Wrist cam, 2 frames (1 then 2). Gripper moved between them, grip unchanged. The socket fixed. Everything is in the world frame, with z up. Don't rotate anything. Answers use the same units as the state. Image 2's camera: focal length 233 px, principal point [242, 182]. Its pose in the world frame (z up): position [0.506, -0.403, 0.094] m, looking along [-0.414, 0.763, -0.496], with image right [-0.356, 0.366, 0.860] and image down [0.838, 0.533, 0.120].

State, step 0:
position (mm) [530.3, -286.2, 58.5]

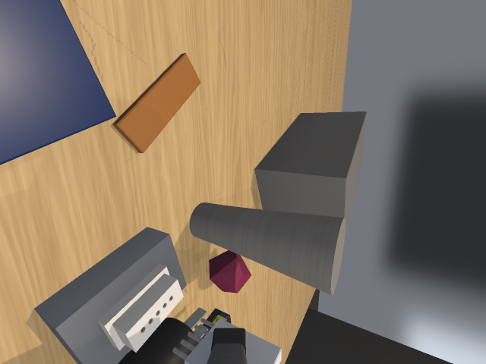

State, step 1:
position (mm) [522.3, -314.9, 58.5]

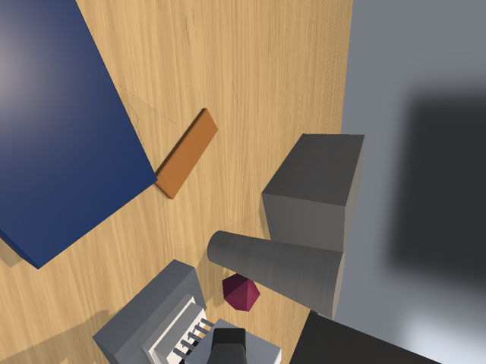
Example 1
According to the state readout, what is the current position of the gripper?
[522.3, -314.9, 58.5]
